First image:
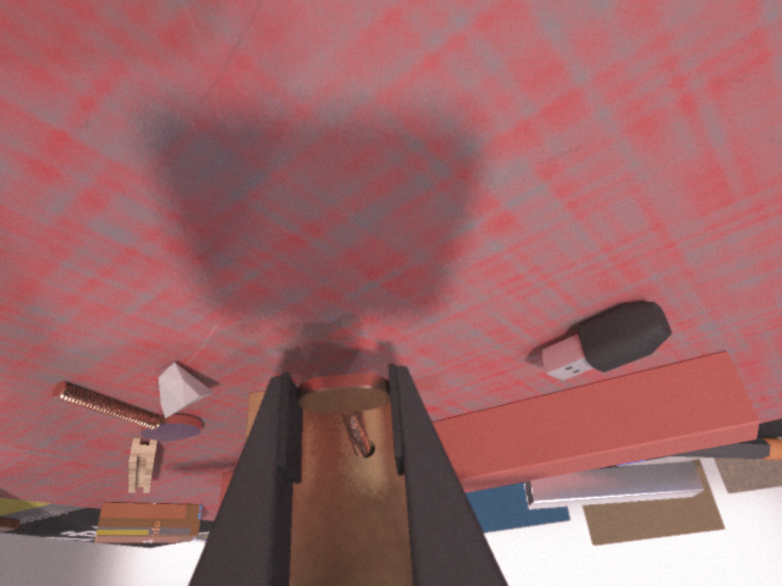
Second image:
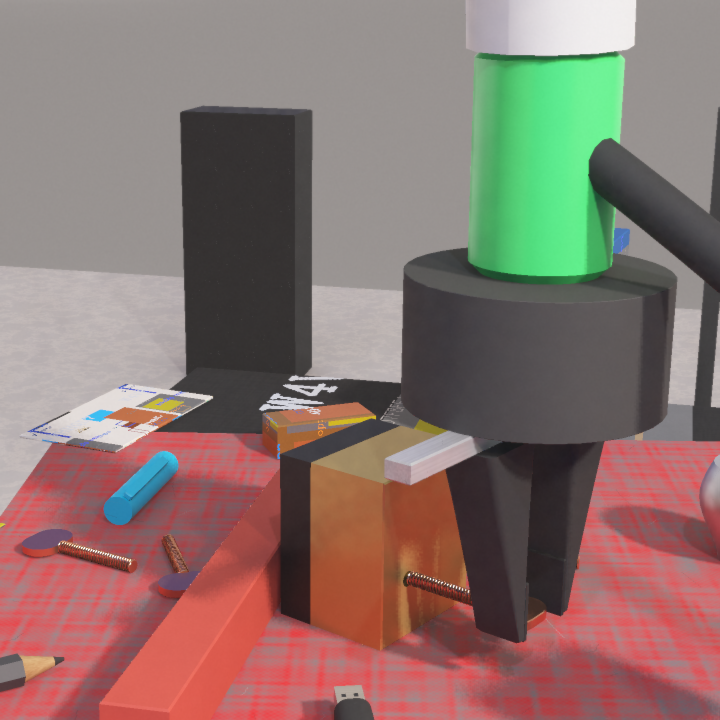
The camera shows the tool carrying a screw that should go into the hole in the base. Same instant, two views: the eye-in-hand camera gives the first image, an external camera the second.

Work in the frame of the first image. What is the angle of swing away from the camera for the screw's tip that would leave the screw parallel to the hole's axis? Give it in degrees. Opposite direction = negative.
0
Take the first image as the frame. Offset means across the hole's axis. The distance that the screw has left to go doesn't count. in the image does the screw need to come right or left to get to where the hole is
right
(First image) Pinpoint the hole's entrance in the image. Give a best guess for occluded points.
(366, 448)
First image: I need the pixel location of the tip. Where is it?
(361, 448)
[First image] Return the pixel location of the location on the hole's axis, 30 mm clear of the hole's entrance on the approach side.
(354, 411)
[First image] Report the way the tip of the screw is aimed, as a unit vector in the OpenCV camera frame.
[0.05, 0.54, 0.84]
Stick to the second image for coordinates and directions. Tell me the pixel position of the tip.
(410, 577)
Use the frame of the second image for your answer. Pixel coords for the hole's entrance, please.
(407, 578)
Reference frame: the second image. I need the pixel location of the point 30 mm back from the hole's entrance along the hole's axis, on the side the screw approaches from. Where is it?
(486, 605)
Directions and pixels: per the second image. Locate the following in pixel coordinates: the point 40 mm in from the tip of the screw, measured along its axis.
(516, 613)
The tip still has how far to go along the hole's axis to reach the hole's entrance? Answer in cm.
0.0 cm
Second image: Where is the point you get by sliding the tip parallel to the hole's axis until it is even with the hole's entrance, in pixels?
(410, 577)
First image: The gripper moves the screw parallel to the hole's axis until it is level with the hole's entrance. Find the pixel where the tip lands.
(361, 448)
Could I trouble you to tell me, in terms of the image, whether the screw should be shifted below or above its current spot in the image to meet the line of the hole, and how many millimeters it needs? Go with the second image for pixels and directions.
Below, 1 mm
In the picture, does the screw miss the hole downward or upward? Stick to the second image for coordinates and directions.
It misses upward in the picture.
